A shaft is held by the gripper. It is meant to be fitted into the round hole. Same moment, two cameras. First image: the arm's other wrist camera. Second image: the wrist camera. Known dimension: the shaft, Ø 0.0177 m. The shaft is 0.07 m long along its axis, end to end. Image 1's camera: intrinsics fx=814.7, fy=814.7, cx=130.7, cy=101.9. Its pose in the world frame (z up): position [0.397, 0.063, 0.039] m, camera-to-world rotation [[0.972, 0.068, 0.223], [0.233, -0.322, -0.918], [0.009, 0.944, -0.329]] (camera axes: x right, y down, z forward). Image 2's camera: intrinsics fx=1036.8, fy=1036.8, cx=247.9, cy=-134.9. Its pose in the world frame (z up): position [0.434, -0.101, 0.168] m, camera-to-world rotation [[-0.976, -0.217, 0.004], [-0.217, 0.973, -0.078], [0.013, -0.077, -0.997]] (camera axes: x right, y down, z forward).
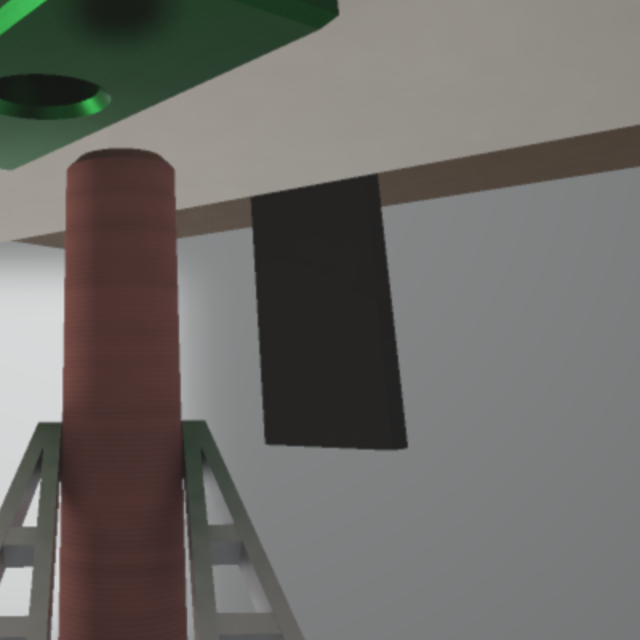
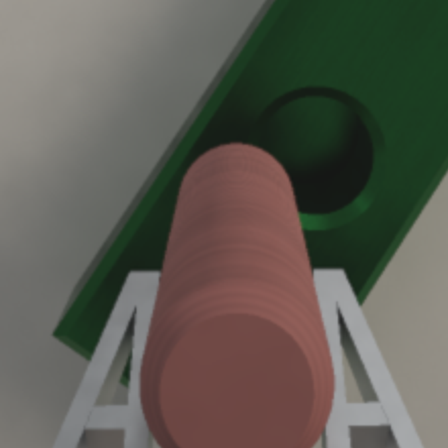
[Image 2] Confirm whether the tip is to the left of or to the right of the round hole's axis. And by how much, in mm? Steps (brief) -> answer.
Tip at (236, 199), round hole at (316, 157)
Gap along the axis ≈ 11.9 mm
Pushed straight in, it lands at (236, 181)
Its miss has a component of 80.4 px to the left
Scale that way ≈ 5.98 px/mm
Offset = 80.4 / 5.98 = 13.4 mm
Answer: 13.4 mm left
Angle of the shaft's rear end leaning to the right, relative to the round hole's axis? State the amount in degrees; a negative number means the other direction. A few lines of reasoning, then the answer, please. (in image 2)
Tip at (236, 199)
50 mm back along its center line: (236, 312)
If it were straight, that would be at (236, 312)
The difference has a component of 0.0 px to the right
At about 9.32 px/mm, that's 0.0 / 9.32 = 0.0 mm
Its rear end leans asin(0.0 / 50) = 0° that way
Answer: 0
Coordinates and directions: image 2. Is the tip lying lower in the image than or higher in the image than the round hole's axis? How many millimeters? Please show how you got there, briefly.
Tip at (236, 199), round hole at (316, 157)
Gap along the axis ≈ 11.9 mm
Pushed straight in, it lands at (236, 181)
Its miss has a component of 23.6 px toward the bottom of the picture
Scale that way ≈ 6.1 px/mm
Offset = 23.6 / 6.1 = 3.9 mm
Answer: 3.9 mm lower
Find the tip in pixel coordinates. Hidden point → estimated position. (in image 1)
(120, 159)
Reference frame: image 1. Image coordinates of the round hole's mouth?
(42, 98)
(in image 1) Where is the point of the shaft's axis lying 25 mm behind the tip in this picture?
(121, 316)
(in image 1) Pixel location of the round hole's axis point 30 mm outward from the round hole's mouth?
(37, 274)
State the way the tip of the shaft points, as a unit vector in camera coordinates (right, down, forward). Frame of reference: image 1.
[-0.01, -0.94, 0.33]
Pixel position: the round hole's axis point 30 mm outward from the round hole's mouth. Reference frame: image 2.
(333, 201)
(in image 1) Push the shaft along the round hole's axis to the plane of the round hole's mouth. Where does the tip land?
(120, 90)
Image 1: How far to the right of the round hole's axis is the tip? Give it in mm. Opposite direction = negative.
13.3
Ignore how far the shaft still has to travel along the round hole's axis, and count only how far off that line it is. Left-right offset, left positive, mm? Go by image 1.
-13.3 mm
